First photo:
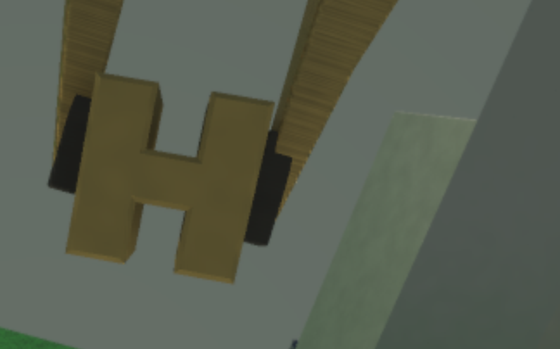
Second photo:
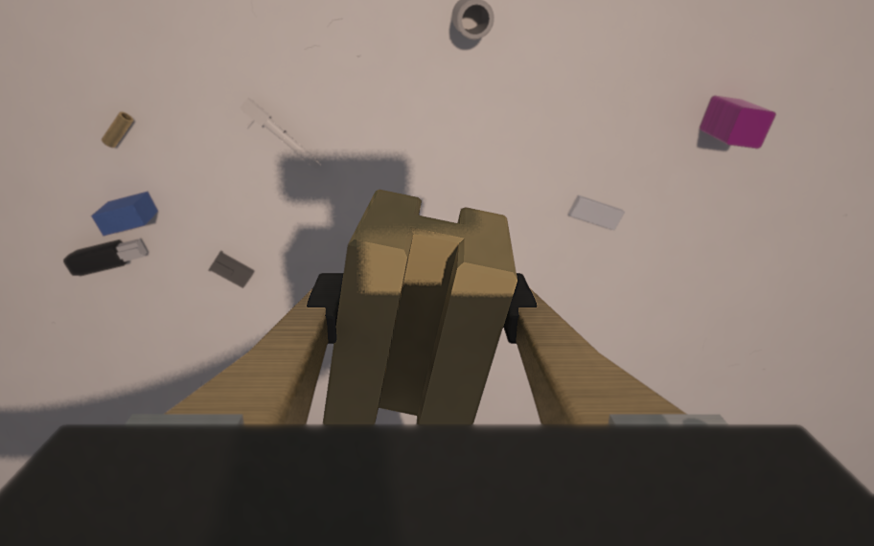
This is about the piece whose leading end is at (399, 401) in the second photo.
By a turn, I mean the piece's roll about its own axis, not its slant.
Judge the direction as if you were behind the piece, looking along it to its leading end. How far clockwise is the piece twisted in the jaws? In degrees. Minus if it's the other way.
6
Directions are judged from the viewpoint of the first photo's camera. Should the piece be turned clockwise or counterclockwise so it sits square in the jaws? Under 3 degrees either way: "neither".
clockwise
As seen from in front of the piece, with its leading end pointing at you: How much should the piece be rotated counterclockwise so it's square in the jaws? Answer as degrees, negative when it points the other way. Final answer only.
-6
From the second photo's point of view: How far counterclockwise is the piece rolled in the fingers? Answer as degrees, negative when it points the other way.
-6
